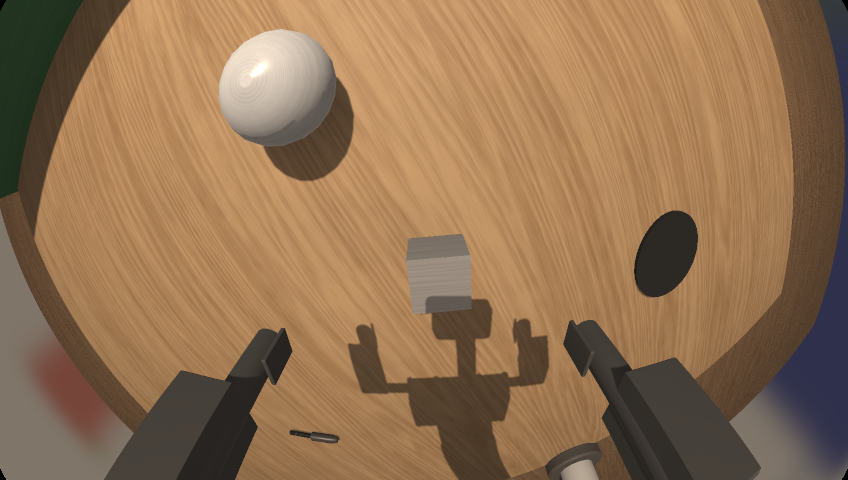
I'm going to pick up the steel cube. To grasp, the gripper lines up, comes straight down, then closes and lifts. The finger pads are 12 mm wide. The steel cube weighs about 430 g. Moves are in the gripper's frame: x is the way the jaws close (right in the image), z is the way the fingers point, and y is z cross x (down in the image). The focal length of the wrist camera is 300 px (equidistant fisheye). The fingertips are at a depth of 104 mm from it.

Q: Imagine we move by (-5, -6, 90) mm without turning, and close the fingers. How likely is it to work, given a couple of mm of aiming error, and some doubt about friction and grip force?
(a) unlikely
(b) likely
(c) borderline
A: a
